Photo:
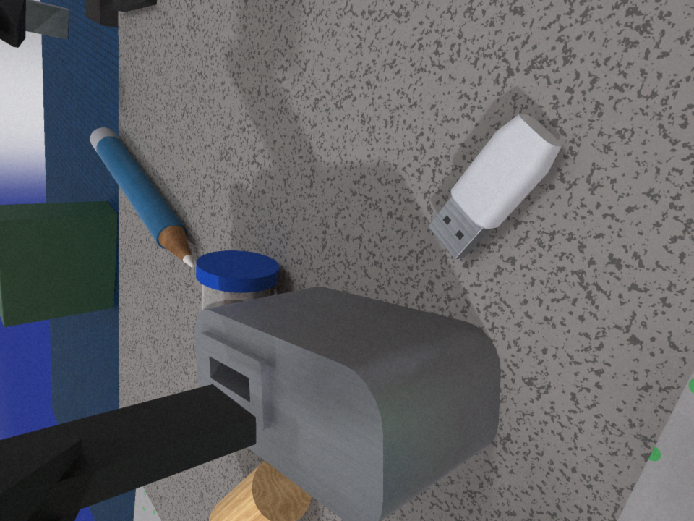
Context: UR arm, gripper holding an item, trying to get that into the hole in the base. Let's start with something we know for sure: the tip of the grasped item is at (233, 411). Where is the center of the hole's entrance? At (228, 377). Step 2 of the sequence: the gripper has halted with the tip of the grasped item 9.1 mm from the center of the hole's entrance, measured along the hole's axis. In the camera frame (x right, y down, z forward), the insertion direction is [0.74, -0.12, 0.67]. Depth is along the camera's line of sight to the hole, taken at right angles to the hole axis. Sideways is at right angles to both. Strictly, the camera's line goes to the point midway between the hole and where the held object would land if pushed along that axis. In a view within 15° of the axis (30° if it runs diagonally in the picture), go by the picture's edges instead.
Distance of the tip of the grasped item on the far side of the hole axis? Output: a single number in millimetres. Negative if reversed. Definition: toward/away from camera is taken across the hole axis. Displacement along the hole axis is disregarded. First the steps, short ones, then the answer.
Tip at (233, 411), hole at (228, 377)
Gap along the axis ≈ 9.1 mm
Pushed straight in, it lands at (265, 399)
Its miss has a component of 29.5 px towards the camera
Scale that way ≈ 1.74 px/mm
Offset = 29.5 / 1.74 = 17.0 mm
Answer: -17.0
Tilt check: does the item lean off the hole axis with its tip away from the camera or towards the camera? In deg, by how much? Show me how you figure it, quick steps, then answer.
If it were straight, the item would be seen about 65° from end-on
It's seen about 66° from end-on
Its back end leans 66 - 65 = 1° away from the camera, so its tip points towards the camera
Answer: Towards, 1°
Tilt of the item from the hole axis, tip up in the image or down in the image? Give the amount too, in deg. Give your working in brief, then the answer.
Tip at (233, 411)
30 mm back along its center line: (97, 454)
If it were straight, that would be at (99, 461)
The difference has a component of 7.7 px up in the image
At about 5.13 px/mm, that's 7.7 / 5.13 = 1.5 mm
Its back end leans asin(1.5 / 30) = 3° that way, so its tip points down in the image
Answer: Down, 3°
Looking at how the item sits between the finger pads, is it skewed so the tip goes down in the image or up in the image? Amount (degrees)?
Down, 2°
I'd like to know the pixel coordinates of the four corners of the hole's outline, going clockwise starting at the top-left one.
(209, 355), (249, 378), (250, 402), (210, 377)
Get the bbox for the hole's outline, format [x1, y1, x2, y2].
[209, 355, 250, 402]
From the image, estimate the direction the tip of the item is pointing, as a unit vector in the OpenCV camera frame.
[0.76, -0.08, 0.64]
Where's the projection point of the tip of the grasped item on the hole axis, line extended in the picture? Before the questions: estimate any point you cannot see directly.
(198, 387)
